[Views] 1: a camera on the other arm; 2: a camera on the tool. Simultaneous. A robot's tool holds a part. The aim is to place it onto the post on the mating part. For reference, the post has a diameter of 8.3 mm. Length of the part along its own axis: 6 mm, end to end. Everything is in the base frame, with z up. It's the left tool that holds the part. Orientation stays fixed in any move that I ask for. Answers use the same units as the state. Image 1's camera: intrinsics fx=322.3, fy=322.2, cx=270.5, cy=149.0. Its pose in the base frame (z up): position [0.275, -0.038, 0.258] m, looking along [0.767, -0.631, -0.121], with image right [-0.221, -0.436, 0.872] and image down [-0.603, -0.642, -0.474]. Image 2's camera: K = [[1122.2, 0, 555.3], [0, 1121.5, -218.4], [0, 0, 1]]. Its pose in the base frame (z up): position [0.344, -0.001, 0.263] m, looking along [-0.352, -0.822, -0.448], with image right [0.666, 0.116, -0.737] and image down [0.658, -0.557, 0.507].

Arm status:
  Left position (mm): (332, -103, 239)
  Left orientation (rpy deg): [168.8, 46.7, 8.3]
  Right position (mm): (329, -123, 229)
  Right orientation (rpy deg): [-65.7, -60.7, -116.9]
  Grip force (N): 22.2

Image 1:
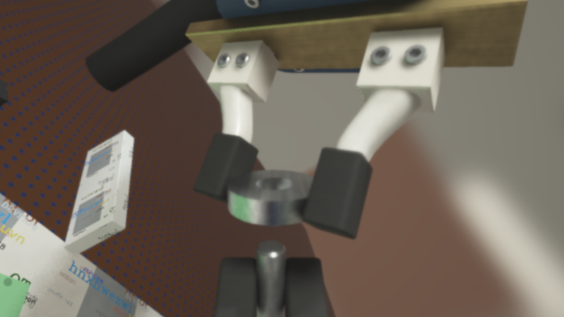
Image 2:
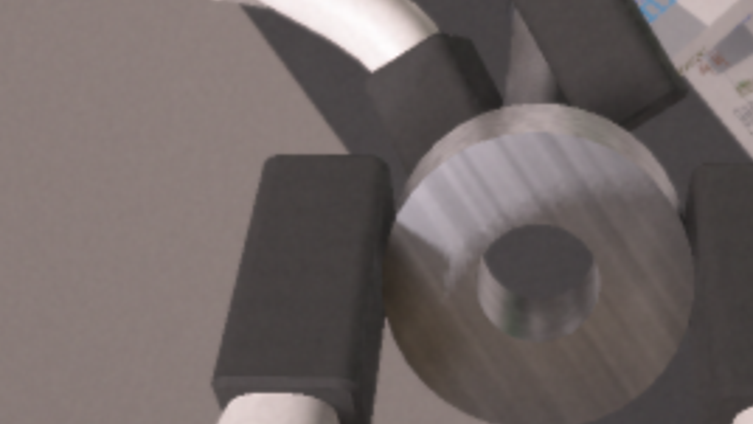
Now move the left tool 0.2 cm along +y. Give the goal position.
(332, -101, 239)

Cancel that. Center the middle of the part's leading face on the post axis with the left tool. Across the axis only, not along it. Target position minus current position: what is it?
(-1, 1, -1)
